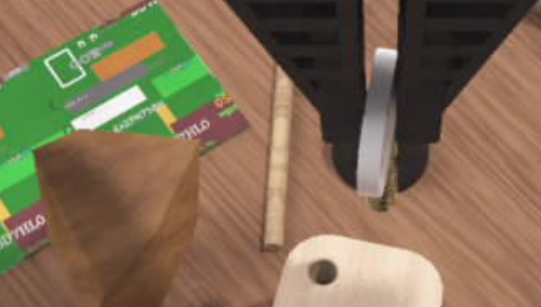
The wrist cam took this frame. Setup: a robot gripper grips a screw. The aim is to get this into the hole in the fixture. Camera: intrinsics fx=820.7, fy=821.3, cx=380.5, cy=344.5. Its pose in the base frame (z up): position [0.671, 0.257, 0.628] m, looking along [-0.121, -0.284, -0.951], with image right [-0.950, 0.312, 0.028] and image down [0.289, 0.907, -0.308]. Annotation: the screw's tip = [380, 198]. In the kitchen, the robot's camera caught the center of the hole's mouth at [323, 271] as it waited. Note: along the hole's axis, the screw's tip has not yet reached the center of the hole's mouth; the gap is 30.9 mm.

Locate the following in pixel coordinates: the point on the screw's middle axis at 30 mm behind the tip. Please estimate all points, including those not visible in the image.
[379, 112]

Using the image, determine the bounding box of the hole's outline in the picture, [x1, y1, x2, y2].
[309, 258, 337, 284]

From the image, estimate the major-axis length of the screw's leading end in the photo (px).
31 px

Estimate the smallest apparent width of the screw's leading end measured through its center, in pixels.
28 px

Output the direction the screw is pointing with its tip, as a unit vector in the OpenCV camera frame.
[0.00, 0.26, 0.96]

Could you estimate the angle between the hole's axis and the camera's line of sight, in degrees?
23°

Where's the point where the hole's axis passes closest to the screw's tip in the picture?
[317, 206]

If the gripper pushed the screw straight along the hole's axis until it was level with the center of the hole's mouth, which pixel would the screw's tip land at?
[376, 264]

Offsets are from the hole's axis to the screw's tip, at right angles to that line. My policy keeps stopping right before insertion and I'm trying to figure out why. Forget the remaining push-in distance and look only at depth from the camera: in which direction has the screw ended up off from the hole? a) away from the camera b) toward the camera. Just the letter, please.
a

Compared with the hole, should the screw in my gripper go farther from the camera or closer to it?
It should go closer to the camera.

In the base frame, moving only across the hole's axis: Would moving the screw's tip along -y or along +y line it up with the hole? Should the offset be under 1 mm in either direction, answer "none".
-y

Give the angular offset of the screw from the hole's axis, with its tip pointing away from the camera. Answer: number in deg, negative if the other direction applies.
3

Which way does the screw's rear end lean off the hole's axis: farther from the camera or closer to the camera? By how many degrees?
Closer, 3°

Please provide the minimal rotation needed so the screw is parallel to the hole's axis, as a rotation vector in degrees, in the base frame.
[2, -2, 0]

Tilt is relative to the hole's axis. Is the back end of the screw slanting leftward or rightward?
It slants leftward.
